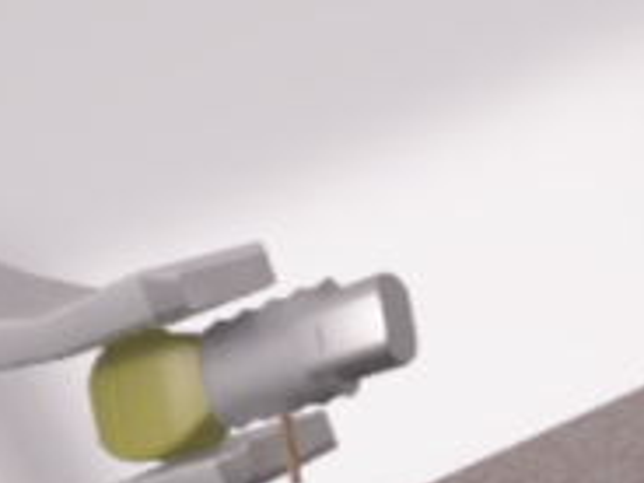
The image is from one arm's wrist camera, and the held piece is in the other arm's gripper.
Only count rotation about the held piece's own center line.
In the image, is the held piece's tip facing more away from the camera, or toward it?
toward
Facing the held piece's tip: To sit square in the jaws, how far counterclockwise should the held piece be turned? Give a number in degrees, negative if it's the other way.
16
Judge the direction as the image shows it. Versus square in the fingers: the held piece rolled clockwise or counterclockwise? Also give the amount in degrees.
clockwise, 16°
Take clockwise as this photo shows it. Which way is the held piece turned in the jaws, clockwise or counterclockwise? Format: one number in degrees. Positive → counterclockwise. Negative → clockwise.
-16
